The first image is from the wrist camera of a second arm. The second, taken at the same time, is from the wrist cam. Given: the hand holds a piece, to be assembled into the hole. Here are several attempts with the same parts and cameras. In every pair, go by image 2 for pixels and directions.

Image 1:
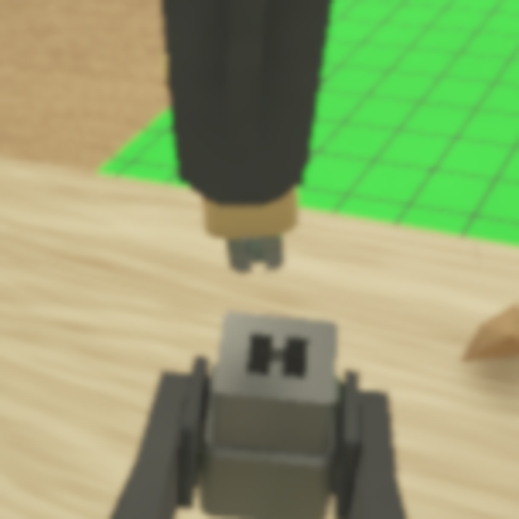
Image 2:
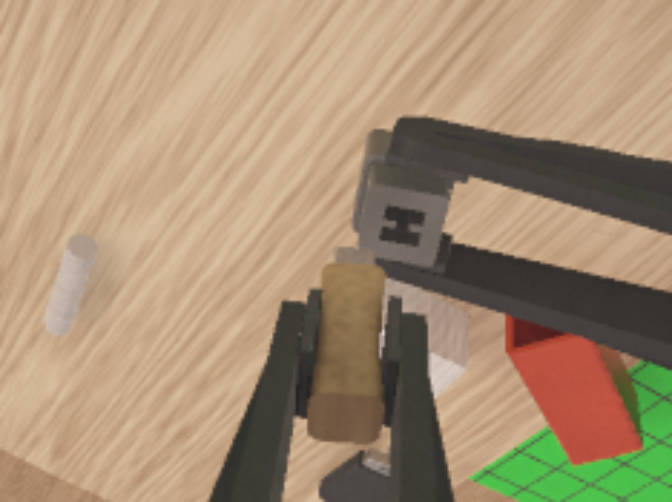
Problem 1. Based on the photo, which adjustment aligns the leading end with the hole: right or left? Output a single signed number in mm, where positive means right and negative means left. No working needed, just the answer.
8.5
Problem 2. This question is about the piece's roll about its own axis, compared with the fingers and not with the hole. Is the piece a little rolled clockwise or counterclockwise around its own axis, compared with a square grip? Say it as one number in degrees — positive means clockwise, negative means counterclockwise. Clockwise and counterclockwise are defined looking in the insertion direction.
0.2
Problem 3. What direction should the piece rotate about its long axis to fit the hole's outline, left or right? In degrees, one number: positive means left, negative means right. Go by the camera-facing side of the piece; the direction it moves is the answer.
-5.0
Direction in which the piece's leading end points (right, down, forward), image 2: [0.01, -0.62, 0.79]
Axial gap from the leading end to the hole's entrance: 8.5 mm

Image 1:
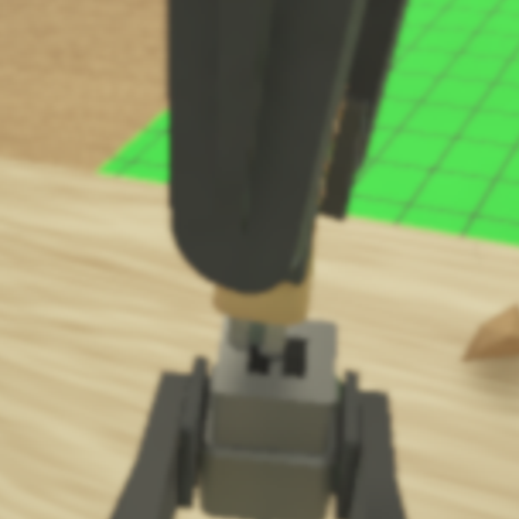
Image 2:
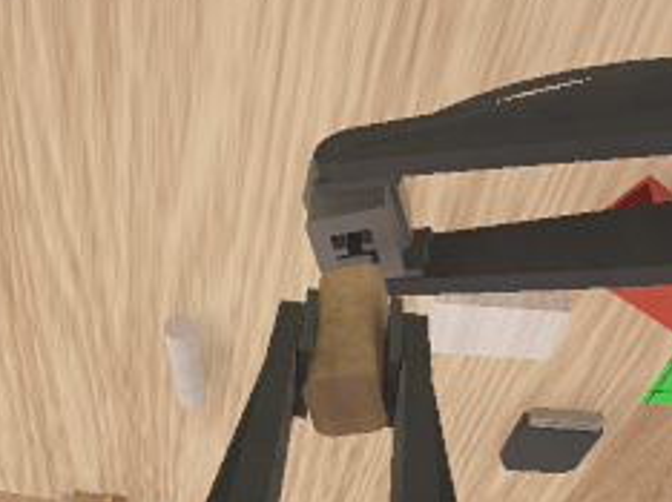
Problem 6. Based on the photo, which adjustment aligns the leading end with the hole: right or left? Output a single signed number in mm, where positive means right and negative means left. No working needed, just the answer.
-0.6
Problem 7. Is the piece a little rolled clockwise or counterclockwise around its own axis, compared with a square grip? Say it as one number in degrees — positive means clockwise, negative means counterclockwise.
-16.6
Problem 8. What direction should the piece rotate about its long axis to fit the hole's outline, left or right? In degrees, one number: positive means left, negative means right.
2.9
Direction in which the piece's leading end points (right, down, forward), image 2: [0.02, -0.51, 0.86]
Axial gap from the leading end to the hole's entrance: 1.9 mm
